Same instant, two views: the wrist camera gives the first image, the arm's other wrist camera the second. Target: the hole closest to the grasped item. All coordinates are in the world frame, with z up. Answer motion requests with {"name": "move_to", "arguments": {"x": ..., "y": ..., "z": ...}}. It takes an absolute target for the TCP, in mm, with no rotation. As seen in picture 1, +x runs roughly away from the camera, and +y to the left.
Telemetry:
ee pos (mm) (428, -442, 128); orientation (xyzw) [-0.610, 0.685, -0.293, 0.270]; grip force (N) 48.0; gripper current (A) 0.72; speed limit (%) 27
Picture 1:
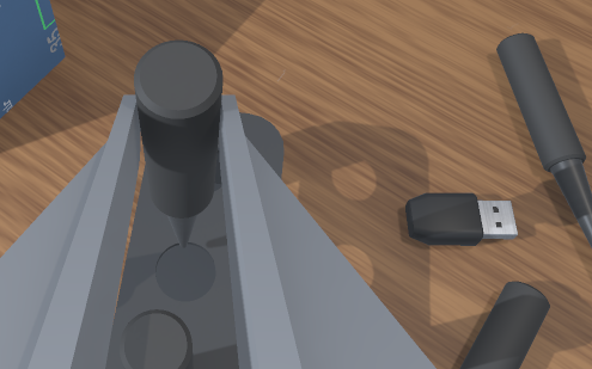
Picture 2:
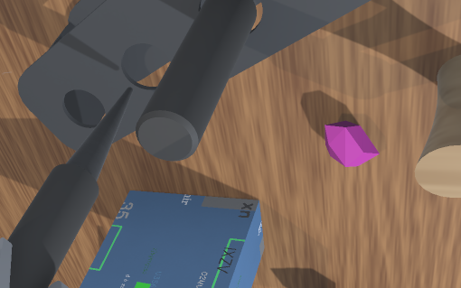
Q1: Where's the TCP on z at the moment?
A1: 128
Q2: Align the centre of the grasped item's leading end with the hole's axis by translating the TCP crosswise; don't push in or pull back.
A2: {"name": "move_to", "arguments": {"x": 422, "y": -442, "z": 128}}
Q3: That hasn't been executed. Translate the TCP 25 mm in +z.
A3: {"name": "move_to", "arguments": {"x": 428, "y": -442, "z": 153}}
